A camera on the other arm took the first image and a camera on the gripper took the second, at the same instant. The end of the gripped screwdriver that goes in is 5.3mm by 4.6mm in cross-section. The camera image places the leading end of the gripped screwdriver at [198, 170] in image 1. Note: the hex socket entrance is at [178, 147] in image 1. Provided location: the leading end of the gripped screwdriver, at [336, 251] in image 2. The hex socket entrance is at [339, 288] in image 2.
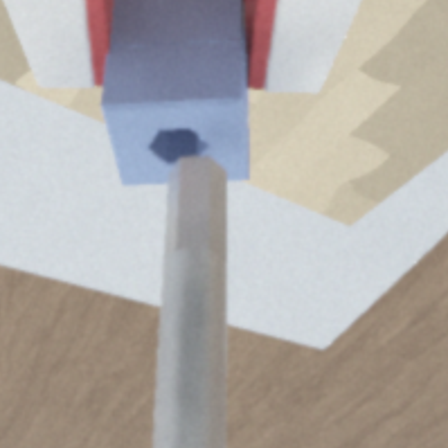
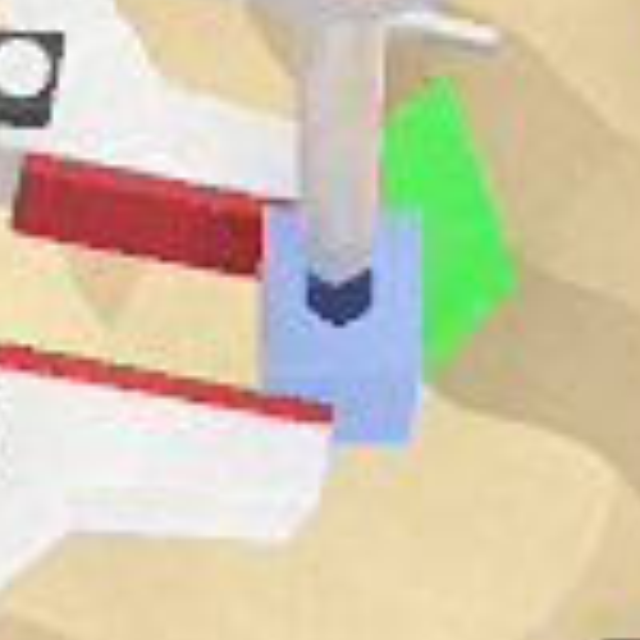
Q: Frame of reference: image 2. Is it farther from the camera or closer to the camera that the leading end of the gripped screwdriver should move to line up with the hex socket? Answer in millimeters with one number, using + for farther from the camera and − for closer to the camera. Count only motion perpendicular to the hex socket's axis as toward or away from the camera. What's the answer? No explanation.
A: -1.9

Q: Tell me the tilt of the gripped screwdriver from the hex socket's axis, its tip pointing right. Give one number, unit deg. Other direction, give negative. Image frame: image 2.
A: 0

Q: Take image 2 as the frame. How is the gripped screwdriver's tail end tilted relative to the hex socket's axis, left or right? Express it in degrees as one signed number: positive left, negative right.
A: 0

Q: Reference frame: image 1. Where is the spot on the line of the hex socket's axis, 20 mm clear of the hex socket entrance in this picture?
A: [168, 346]

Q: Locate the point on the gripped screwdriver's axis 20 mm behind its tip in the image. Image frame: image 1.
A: [191, 379]

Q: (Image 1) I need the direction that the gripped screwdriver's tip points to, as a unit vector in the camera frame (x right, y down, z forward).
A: [0.03, -0.77, 0.64]

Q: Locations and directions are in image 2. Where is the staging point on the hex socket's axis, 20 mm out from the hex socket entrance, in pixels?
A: [340, 209]

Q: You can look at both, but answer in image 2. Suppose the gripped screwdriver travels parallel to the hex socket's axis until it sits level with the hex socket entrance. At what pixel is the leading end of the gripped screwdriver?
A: [336, 262]

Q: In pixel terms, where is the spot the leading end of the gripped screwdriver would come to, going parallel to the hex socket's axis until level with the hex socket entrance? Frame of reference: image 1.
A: [198, 144]

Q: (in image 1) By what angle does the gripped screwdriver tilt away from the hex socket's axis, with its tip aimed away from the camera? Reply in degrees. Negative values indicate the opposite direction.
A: 0

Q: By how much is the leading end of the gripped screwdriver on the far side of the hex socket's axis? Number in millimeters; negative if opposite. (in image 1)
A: -0.5
